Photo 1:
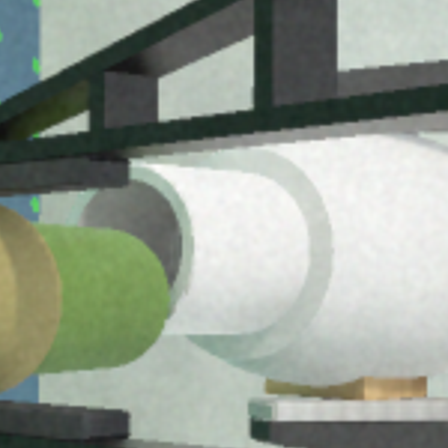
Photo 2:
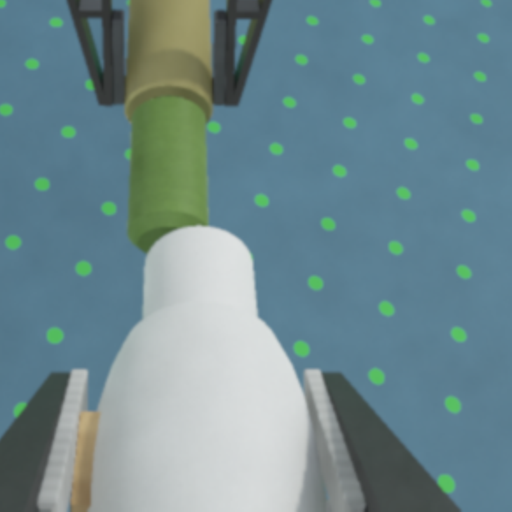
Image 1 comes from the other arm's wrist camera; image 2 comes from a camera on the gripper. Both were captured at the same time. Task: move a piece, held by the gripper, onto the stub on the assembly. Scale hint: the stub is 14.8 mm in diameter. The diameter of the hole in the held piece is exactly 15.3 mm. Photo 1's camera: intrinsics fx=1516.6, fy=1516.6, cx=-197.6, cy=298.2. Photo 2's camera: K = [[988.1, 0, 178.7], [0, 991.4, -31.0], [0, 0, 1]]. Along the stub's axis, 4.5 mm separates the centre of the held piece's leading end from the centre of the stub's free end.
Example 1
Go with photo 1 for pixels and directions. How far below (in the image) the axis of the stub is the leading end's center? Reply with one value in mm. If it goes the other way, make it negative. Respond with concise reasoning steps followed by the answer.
Leading end at [125, 248], stub at [111, 298]
Gap along the axis ≈ 4.5 mm
Pushed straight on, it lands at [108, 247]
Its miss has a component of 50.7 px up in the image
Scale that way ≈ 9.32 px/mm
Offset = 50.7 / 9.32 = 5.4 mm
So: -5.4
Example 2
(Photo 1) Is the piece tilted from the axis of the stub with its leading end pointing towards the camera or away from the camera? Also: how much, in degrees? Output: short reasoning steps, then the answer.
Leading end at [125, 248]
50 mm back along its center line: [378, 259]
If it were straight, that would be at [276, 258]
The difference has a component of 107.3 px towards the camera
At about 7.6 px/mm, that's 107.3 / 7.6 = 14.1 mm
Its rear end leans asin(14.1 / 50) = 16° that way, so its leading end points away from the camera
So: 16 degrees away
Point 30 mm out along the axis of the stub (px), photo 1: [213, 298]
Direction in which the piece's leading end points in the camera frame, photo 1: [-0.79, -0.01, -0.61]
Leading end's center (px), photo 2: [198, 266]
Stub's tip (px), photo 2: [167, 243]
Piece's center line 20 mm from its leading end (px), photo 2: [200, 358]
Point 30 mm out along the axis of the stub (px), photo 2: [166, 412]
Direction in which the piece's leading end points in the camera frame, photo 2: [0.00, -0.45, 0.89]
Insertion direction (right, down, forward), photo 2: [0.00, -0.69, 0.73]
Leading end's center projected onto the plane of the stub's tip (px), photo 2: [198, 244]
